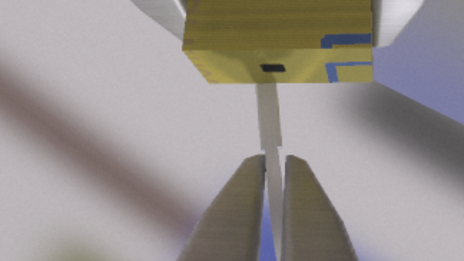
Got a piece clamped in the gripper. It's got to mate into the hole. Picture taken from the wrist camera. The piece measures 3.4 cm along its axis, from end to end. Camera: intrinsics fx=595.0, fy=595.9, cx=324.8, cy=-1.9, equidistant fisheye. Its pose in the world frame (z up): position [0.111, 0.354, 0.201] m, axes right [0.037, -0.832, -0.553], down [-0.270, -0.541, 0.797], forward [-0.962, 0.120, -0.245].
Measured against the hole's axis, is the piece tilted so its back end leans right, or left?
Right
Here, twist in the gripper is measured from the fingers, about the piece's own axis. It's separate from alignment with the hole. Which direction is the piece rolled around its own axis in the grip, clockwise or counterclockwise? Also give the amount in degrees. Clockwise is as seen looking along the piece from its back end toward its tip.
Unclear from this view: somewhere between 23.0° clockwise and 9.0° counterclockwise. I'd look again from closer, or from another side.
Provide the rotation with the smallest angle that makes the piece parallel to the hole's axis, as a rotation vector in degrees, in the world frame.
[-7, 2, 3]
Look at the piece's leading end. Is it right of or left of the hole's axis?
Left
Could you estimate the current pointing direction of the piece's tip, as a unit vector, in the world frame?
[-0.14, 0.63, -0.76]
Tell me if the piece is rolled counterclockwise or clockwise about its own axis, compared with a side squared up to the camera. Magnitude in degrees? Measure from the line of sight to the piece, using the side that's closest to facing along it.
Can't tell exactly from this view: probably between 26.0° clockwise and 6.0° counterclockwise. I'd look again from closer, or from another side.
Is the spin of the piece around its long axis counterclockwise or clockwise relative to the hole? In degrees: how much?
Can't tell exactly from this view: probably between 22.0° clockwise and 10.0° counterclockwise. A closer look or another angle would help.
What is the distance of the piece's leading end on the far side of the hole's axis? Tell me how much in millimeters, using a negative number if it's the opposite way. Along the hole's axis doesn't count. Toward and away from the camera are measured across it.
+9
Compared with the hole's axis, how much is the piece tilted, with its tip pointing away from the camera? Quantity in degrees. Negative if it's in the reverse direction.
-2.8
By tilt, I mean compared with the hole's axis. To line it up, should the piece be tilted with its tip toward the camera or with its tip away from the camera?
Tilt it 2.8° with its tip away from the camera.
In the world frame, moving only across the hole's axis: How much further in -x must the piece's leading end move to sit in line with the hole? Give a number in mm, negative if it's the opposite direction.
-9
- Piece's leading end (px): (266, 85)
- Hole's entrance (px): (273, 68)
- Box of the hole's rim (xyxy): [259, 63, 286, 72]
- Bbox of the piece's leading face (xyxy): [254, 82, 277, 89]
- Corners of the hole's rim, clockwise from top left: (259, 64), (283, 63), (286, 72), (263, 72)
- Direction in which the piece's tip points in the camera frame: [-0.11, -0.91, 0.39]
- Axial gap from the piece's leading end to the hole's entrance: 0 mm
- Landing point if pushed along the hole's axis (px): (266, 83)
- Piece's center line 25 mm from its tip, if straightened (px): (260, 213)
